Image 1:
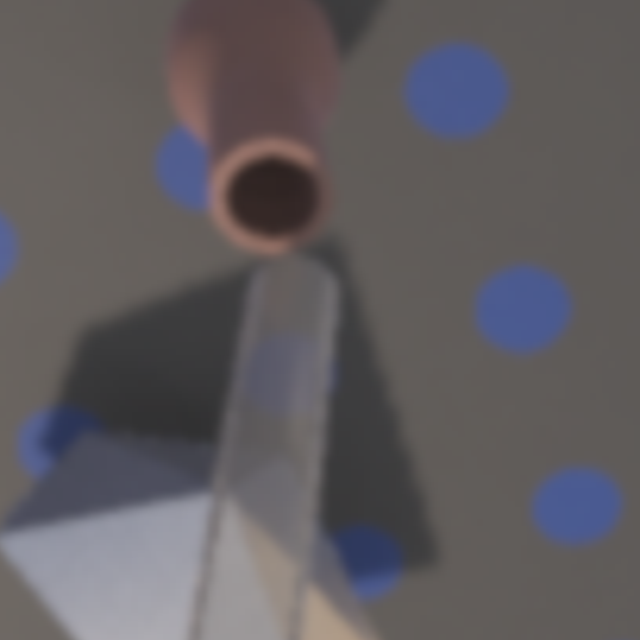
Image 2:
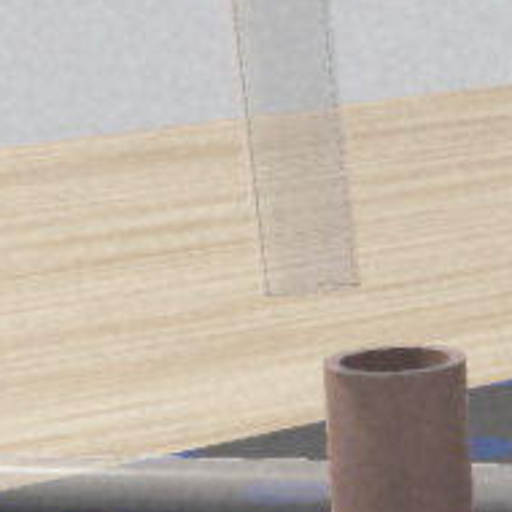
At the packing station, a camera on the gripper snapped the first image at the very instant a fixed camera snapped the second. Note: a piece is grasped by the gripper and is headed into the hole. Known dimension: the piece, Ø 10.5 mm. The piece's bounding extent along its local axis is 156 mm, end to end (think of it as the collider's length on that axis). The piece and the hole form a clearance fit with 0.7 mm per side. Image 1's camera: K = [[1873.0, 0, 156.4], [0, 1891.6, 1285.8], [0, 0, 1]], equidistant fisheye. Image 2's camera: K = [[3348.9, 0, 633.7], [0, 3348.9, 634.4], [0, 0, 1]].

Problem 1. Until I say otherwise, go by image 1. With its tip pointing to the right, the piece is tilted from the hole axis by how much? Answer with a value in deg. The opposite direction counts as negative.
7
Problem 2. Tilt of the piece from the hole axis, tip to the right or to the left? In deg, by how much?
right, 7°
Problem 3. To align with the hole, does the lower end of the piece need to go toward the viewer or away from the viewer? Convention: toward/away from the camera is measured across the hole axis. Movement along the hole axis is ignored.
toward
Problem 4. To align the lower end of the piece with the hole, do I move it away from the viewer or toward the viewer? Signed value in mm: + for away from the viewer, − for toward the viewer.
-9.6
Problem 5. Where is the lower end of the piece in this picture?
(294, 292)
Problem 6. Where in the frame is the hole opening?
(272, 197)
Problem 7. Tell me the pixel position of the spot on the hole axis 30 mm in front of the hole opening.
(285, 292)
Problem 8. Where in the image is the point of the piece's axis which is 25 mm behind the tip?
(280, 385)
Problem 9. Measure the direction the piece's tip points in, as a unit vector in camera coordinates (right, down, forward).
[0.12, -0.82, 0.56]
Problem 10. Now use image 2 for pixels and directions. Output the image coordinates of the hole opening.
(394, 359)
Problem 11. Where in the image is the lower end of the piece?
(311, 289)
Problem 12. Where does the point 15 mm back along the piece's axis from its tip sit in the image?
(294, 145)
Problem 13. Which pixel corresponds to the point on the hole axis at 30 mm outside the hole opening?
(378, 77)
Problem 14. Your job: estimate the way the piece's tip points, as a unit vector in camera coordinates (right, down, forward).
[0.10, 0.98, 0.19]
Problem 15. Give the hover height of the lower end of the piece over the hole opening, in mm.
9.0 mm
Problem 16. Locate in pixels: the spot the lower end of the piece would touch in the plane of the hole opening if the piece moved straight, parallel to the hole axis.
(316, 373)
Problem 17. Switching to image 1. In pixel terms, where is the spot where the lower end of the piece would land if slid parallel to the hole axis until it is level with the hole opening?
(289, 264)
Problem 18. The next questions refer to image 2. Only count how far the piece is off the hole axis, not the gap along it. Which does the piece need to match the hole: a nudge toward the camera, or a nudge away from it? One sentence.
It needs a nudge away from the camera.
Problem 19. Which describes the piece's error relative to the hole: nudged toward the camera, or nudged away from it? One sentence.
It's nudged toward the camera.
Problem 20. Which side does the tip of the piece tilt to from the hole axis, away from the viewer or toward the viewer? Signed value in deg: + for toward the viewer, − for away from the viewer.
6
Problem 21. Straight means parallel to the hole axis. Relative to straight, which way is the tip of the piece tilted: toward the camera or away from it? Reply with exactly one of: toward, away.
toward
